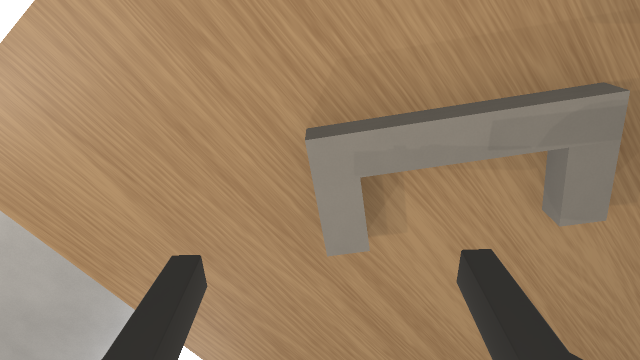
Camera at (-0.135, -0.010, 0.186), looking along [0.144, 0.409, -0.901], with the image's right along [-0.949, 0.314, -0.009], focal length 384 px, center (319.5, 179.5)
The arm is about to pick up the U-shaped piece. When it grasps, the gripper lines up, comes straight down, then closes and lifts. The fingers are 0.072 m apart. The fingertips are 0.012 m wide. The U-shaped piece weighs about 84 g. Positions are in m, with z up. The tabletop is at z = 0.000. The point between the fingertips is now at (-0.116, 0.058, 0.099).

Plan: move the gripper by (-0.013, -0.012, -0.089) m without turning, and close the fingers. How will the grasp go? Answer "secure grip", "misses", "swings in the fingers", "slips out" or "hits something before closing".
hits something before closing

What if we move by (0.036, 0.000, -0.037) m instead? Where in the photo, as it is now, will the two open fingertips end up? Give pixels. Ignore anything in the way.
(146, 232) and (333, 228)

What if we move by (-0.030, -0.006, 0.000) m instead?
(298, 228) and (570, 222)

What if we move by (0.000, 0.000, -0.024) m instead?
(224, 226) and (436, 221)

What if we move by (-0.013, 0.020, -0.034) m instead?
(282, 245) and (472, 241)

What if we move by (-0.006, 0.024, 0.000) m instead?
(255, 326) and (490, 322)

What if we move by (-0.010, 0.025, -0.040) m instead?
(281, 247) and (461, 243)

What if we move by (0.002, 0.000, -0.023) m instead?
(219, 228) and (431, 224)

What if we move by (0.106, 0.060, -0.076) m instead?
(119, 310) and (246, 308)
